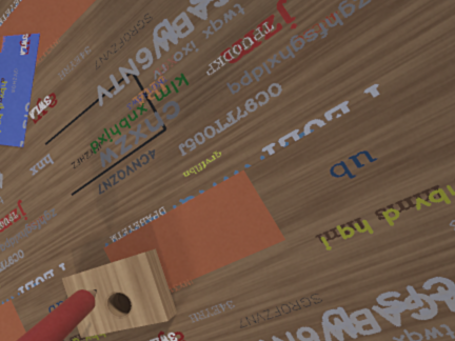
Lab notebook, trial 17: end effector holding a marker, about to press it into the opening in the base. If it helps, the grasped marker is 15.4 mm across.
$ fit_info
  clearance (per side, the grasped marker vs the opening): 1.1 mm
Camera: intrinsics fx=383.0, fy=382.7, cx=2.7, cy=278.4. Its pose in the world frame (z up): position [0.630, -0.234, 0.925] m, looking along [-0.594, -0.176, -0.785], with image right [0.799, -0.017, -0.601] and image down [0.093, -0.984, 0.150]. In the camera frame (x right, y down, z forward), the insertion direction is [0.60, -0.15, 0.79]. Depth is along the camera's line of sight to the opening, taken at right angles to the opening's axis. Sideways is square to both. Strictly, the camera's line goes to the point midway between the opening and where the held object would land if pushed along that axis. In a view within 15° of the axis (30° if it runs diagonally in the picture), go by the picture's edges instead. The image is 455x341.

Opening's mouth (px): [118, 305]
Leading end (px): [95, 290]
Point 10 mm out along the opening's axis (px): [113, 308]
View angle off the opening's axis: 24.1°
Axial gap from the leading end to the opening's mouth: 20.6 mm
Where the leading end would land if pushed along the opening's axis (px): [107, 285]
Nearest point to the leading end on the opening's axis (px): [107, 311]
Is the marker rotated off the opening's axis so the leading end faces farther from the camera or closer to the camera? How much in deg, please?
0.7° farther
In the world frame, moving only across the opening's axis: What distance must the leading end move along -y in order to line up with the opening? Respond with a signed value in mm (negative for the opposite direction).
13.4
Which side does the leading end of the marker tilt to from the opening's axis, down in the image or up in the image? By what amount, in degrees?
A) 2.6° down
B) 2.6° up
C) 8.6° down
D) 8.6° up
D
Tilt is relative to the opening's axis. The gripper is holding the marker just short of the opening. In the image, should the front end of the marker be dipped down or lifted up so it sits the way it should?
down
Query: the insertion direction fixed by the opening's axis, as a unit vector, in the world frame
[0.00, 0.00, -1.00]
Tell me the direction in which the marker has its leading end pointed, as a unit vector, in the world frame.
[-0.09, 0.12, -0.99]
